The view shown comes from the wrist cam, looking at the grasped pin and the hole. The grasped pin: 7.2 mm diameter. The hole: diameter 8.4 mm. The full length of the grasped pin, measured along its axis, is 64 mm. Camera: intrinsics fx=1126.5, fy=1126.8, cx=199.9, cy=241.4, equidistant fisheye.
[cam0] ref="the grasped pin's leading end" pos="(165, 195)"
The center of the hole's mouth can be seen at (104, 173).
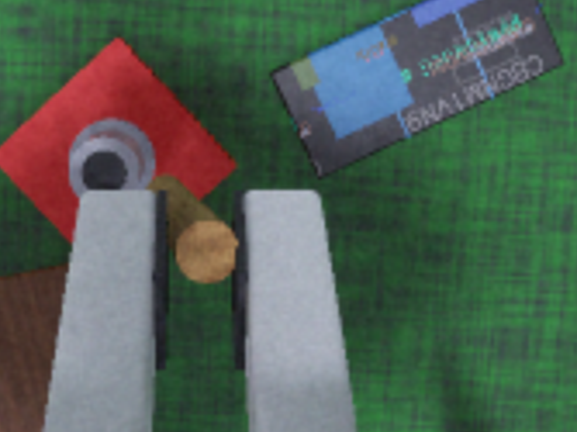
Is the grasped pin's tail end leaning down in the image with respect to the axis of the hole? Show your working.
Leading end at (165, 195)
50 mm back along its center line: (195, 235)
If it were straight, that would be at (153, 250)
The difference has a component of 14.7 px up in the image
At about 7.9 px/mm, that's 14.7 / 7.9 = 1.9 mm
Its tail end leans asin(1.9 / 50) = 2° that way, so its leading end points down in the image
Answer: No

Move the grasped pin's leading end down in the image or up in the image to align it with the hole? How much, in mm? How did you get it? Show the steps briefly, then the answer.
Leading end at (165, 195), hole at (104, 173)
Gap along the axis ≈ 14.6 mm
Pushed straight in, it lands at (167, 184)
Its miss has a component of 12.1 px down in the image
Scale that way ≈ 5.47 px/mm
Offset = 12.1 / 5.47 = 2.2 mm
Answer: Up, 2.2 mm

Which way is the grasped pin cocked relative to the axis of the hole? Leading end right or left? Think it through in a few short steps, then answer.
Leading end at (165, 195)
50 mm back along its center line: (195, 235)
If it were straight, that would be at (153, 250)
The difference has a component of 42.1 px right
At about 8.02 px/mm, that's 42.1 / 8.02 = 5.2 mm
Its tail end leans asin(5.2 / 50) = 6° that way, so its leading end points left
Answer: Left

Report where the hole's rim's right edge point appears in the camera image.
(127, 172)

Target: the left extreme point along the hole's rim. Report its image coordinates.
(81, 173)

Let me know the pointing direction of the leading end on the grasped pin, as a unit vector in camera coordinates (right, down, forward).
[-0.11, -0.14, 0.98]

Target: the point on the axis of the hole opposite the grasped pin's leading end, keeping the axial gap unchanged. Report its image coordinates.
(97, 183)

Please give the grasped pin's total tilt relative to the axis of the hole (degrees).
6°
